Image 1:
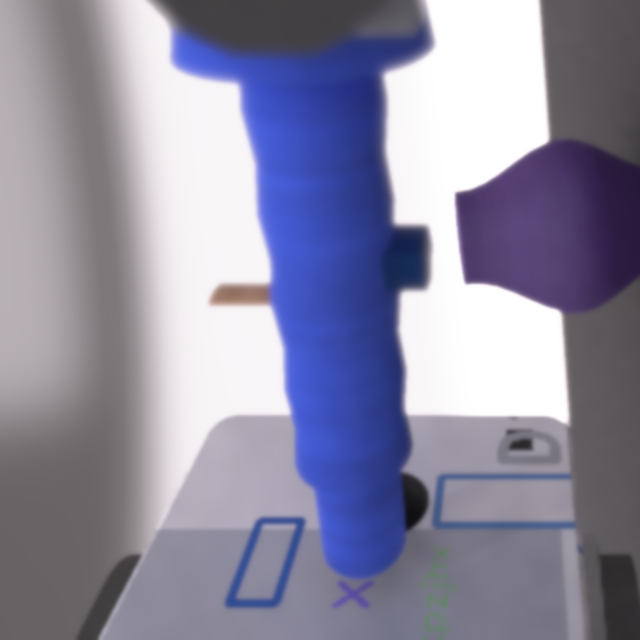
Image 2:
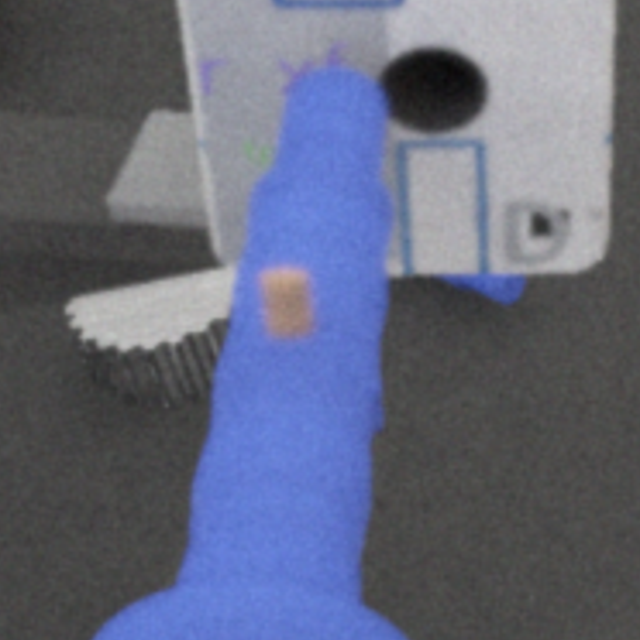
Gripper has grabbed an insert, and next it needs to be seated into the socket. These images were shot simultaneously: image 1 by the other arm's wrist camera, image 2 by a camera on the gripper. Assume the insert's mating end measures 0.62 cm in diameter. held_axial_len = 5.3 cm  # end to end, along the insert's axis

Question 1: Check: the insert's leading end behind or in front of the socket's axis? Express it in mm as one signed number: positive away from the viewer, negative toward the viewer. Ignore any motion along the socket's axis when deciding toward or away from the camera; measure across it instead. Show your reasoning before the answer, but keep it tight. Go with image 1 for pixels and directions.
Image 1: tip at (365, 544), socket at (387, 503)
Image 2: tip at (336, 105), socket at (433, 91)
Let g be the gap along the axis, d the offset away from image 1's camera, and s the offset to the right in image 1
s ≈ -2.1 mm
In image 1 it looks -2.6 mm out along the axis: 0.68 g + 0.73 d + 0.02 s = -2.6
In image 2 it looks -5.9 mm across the axis (right is positive): 0.94 d + 0.33 s = -5.9
Solving: g = 2.2 mm, d = -5.5 mm
So: -5.5
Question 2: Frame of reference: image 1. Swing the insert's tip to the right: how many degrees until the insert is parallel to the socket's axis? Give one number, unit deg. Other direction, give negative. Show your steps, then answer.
Tip at (365, 544)
30 mm back along its center line: (325, 191)
If it were straight, that would be at (324, 191)
The difference has a component of 1.6 px to the right
At about 17.11 px/mm, that's 1.6 / 17.11 = 0.1 mm
Its tail end leans asin(0.1 / 30) = 0° that way
So: 0
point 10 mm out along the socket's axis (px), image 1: (378, 411)
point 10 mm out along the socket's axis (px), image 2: (426, 197)
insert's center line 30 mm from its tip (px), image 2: (280, 511)
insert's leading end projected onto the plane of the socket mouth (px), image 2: (339, 83)
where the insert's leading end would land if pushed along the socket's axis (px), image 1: (367, 563)
